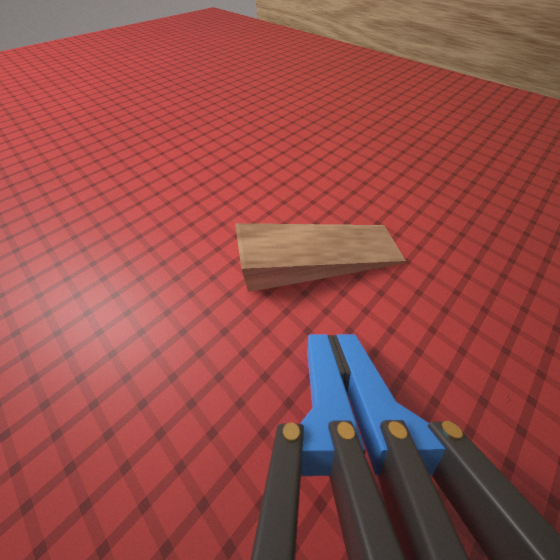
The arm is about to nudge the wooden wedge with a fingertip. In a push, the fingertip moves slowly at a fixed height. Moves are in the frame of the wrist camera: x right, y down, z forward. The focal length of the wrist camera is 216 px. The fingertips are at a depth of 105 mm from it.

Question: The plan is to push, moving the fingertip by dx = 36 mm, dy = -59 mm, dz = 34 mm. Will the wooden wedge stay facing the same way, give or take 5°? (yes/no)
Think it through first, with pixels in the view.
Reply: The push goes from (331, 344) to (373, 237).
In the view, it goes mostly up.
The center of mass is at (303, 252).
The push's line passes right of the center of mass.
Pushing up, right of the center of mass, turns it counterclockwise.
Answer: no
